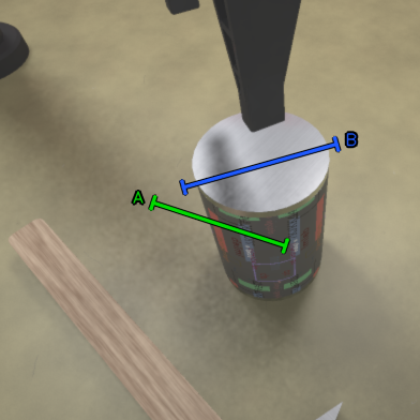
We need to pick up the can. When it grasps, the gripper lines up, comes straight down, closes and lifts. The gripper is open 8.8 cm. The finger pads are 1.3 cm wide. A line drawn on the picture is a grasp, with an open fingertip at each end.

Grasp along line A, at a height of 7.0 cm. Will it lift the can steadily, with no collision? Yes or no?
No
